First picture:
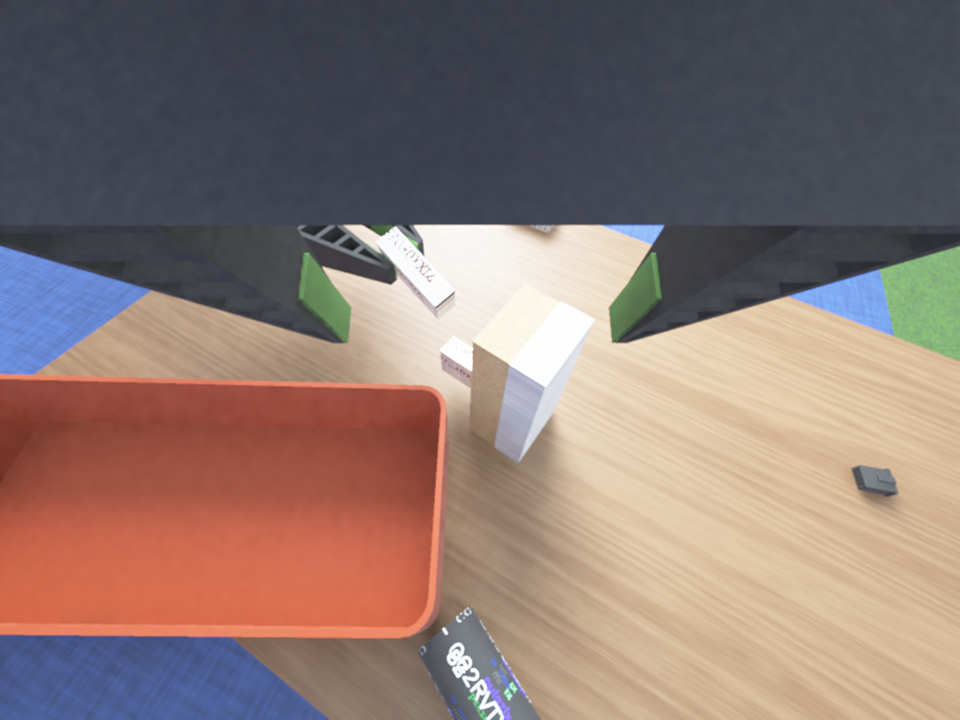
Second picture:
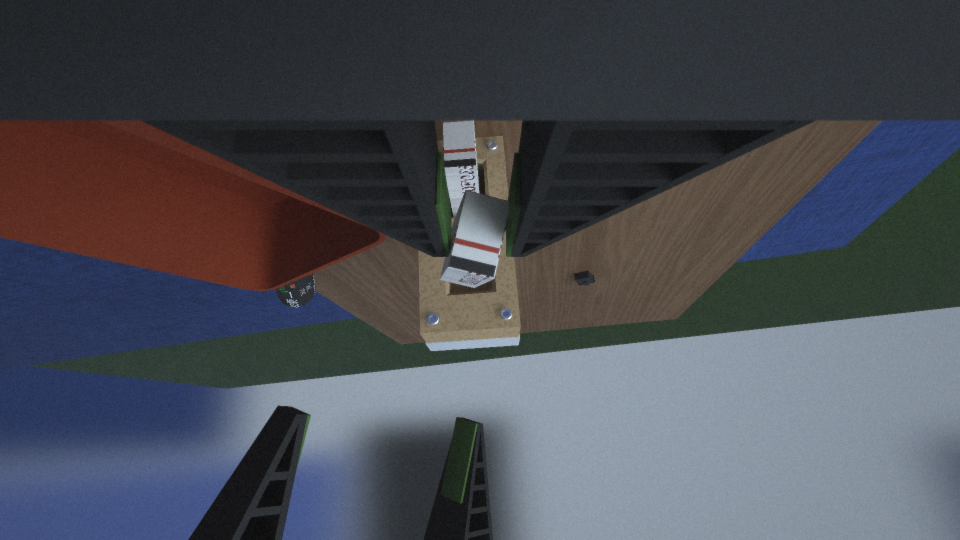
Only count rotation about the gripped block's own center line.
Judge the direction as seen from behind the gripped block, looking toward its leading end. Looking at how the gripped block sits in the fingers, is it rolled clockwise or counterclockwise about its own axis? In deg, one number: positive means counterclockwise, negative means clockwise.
-13
